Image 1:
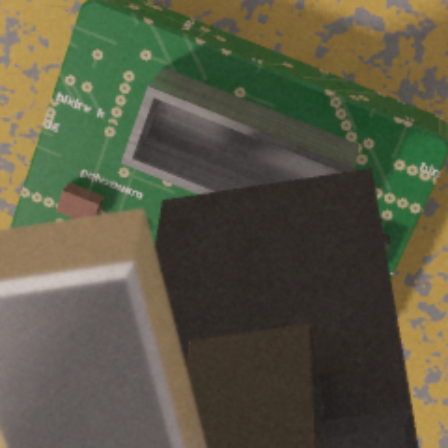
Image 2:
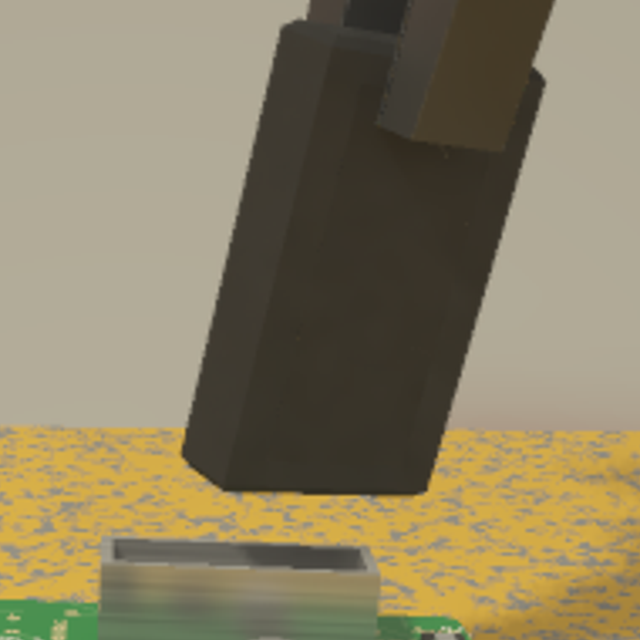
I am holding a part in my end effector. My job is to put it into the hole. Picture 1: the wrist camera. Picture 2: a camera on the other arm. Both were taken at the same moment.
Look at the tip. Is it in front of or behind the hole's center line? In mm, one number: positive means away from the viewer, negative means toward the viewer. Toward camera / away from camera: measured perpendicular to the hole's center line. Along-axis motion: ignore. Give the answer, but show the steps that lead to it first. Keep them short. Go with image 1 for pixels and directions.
Image 1: tip at (272, 209), hole at (236, 165)
Image 2: tip at (303, 482), hole at (238, 554)
Let g be the gap along the axis, d the offset away from image 1's camera, and s the offset to the right in image 1
s ≈ 8.3 mm
In image 1 it looks 4.2 mm out along the axis: 0.39 g + 0.92 d - 0.05 s = 4.2
In image 2 it looks 10.3 mm out along the axis: 0.97 g - 0.26 d + 0.02 s = 10.3
Solving: g = 10.6 mm, d = 0.5 mm
Final answer: 0.5
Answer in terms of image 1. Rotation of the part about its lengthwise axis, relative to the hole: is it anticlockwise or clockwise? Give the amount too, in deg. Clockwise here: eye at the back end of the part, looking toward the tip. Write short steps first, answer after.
Across its tip, its midline runs from (178, 223) to (367, 195)
Matched to the hole, that would run from (180, 181) to (361, 237)
So it's rolled about 30° anticlockwise
Final answer: Anticlockwise, 30°
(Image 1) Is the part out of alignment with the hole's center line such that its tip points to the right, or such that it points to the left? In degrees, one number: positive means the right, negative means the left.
-10
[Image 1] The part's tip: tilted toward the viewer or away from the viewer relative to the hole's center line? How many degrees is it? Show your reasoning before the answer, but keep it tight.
Tip at (272, 209)
20 mm back along its center line: (272, 280)
If it were straight, that would be at (255, 263)
The difference has a component of 10.7 px away from the viewer
At about 6.05 px/mm, that's 10.7 / 6.05 = 1.8 mm
Its back end leans asin(1.8 / 20) = 5° that way, so its tip points toward the viewer
Final answer: Toward, 5°
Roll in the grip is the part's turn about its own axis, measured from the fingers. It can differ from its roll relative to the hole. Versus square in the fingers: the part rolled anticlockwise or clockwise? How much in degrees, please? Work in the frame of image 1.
0°
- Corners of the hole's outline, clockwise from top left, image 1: (153, 97), (343, 173), (318, 232), (131, 158)
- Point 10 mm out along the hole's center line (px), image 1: (227, 187)
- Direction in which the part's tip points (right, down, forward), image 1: [0.00, -0.43, 0.90]
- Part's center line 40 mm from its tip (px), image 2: (379, 192)
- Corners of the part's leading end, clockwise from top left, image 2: (191, 468), (375, 473), (411, 497), (224, 492)
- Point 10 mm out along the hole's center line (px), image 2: (242, 484)
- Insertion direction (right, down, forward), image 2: [-0.04, 0.93, 0.36]
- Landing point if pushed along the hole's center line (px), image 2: (297, 557)
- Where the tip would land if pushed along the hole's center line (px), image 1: (280, 185)
